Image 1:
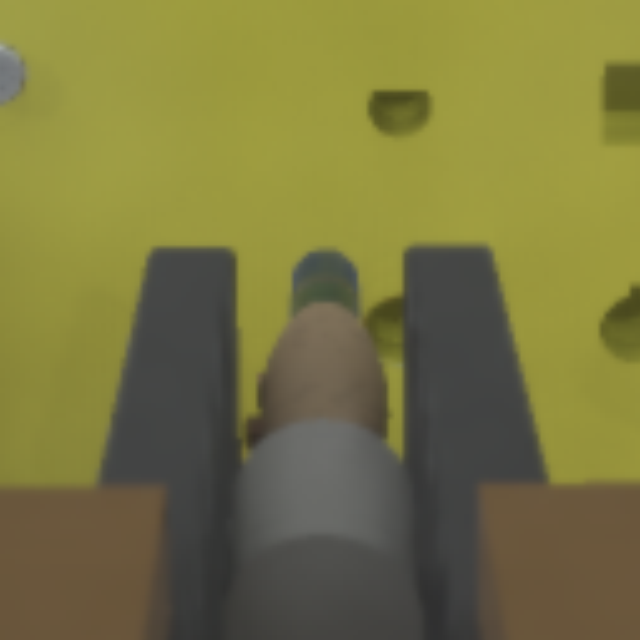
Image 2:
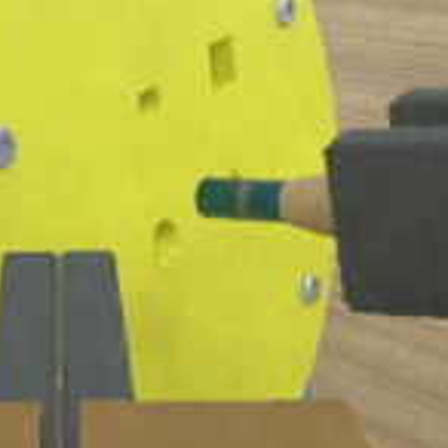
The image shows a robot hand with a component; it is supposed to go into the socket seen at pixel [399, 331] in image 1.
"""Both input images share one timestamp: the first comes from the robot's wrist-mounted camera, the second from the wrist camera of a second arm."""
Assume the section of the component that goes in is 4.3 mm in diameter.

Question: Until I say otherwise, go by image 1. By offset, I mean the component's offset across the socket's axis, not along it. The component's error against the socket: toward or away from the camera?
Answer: Toward

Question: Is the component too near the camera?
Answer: Yes

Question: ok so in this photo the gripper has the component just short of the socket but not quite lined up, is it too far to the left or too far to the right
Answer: too far to the left

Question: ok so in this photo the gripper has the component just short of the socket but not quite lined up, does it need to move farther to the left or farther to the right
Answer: farther to the right
